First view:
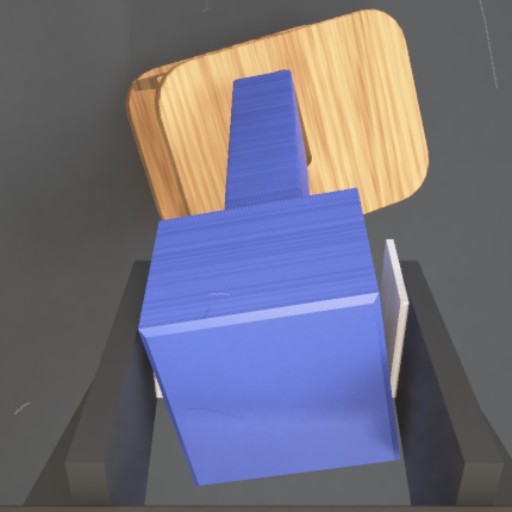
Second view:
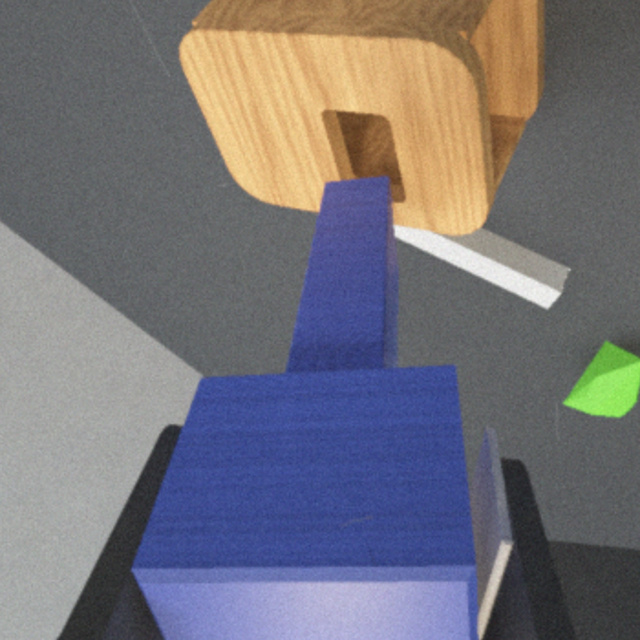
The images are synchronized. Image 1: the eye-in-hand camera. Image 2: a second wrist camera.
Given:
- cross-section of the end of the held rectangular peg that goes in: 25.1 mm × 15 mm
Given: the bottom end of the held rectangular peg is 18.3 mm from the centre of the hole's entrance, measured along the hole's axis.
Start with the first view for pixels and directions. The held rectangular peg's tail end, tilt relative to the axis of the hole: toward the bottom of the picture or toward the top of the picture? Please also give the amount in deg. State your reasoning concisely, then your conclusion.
Tip at [270, 119]
50 mm back along its center line: [273, 217]
If it were straight, that would be at [356, 121]
The difference has a component of 99.7 px toward the bottom of the picture
At about 4.87 px/mm, that's 99.7 / 4.87 = 20.5 mm
Its tail end leans asin(20.5 / 50) = 24° that way, so its tip points toward the top of the picture
Answer: Down, 24 degrees

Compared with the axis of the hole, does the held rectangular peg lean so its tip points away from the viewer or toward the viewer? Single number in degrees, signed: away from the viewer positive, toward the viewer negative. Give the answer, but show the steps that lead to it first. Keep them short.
Tip at [270, 119]
50 mm back along its center line: [273, 217]
If it were straight, that would be at [356, 121]
The difference has a component of 64.8 px toward the viewer
At about 4.41 px/mm, that's 64.8 / 4.41 = 14.7 mm
Its tail end leans asin(14.7 / 50) = 17° that way, so its tip points away from the viewer
Answer: 17

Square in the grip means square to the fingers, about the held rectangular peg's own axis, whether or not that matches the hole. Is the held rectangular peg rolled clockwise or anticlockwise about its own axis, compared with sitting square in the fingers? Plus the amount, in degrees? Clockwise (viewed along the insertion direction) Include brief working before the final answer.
Across its tip, its midline runs from [245, 123] to [295, 114]
Square in the fingers, that would run from [244, 119] to [296, 119]
So it's rolled about 11° anticlockwise
Answer: Anticlockwise, 11 degrees

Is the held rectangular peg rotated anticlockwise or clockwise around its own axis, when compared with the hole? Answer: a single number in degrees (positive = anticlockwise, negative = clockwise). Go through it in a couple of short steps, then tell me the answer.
Across its tip, its midline runs from [245, 123] to [295, 114]
Matched to the hole, that would run from [245, 124] to [295, 114]
So it's rolled about 1° clockwise
Answer: -1

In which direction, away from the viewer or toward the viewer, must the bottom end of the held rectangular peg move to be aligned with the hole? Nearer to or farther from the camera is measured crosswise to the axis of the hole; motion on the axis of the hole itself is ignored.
Away

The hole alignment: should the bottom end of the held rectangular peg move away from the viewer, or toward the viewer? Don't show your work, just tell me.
Away
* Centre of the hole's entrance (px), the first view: [273, 126]
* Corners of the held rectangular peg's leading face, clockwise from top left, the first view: [236, 81], [288, 71], [303, 154], [254, 163]
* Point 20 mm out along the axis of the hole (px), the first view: [300, 127]
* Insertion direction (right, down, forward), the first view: [-0.34, -0.22, 0.92]
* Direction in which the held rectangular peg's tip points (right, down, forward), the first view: [0.00, -0.60, 0.80]
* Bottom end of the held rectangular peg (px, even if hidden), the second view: [362, 226]
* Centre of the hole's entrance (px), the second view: [364, 158]
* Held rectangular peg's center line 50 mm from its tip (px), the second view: [350, 359]
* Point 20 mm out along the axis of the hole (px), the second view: [330, 214]
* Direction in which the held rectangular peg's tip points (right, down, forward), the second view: [0.09, -0.56, 0.82]
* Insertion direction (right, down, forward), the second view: [0.43, -0.76, 0.49]
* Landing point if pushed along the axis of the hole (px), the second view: [392, 174]
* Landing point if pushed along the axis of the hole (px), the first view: [247, 118]
